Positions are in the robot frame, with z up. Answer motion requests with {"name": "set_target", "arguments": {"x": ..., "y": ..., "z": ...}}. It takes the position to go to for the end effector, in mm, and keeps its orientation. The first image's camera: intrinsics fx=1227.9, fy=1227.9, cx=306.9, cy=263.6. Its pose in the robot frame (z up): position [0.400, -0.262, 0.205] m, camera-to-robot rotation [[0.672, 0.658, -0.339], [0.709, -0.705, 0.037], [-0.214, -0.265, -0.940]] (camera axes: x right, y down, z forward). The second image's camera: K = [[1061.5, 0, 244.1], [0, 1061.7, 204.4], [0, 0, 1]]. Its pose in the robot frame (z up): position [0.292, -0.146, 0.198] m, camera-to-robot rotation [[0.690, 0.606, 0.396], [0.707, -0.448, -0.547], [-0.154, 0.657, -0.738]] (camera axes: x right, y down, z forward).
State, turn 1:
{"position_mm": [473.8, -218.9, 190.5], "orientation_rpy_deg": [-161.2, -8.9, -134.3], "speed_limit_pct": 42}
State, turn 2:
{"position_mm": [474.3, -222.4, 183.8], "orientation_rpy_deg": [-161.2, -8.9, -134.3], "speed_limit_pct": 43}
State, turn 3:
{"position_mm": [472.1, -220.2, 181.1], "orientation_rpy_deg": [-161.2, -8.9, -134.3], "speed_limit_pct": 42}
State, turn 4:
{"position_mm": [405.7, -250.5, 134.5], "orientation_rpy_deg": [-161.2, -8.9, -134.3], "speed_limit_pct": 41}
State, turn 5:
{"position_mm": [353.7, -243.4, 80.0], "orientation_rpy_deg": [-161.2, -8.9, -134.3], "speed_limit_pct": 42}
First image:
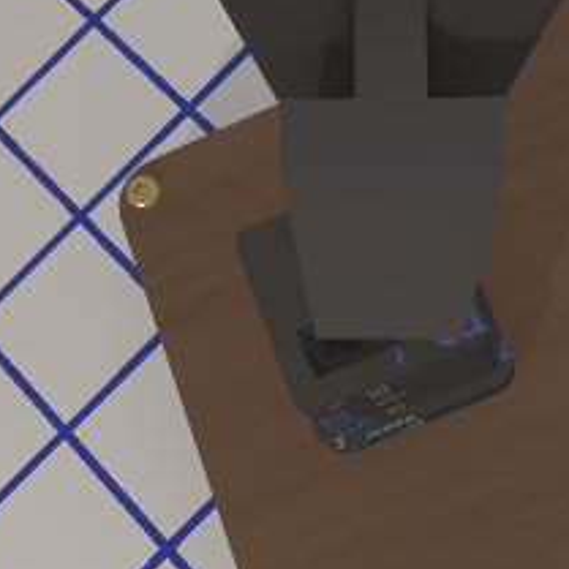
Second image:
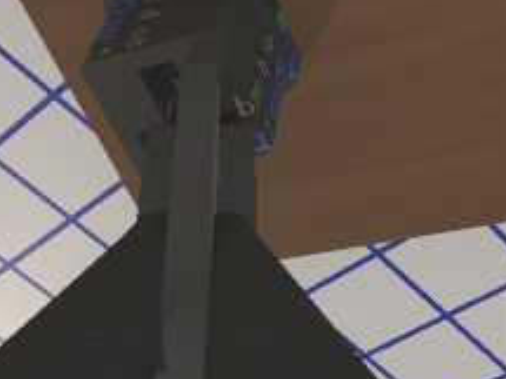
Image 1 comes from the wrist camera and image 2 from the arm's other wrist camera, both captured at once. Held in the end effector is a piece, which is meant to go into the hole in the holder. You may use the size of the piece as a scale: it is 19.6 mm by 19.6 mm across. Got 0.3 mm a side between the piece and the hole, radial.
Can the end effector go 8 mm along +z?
{"name": "set_target", "arguments": {"x": 353.7, "y": -243.4, "z": 88.0}}
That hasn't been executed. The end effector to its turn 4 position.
{"name": "set_target", "arguments": {"x": 405.7, "y": -250.5, "z": 134.5}}
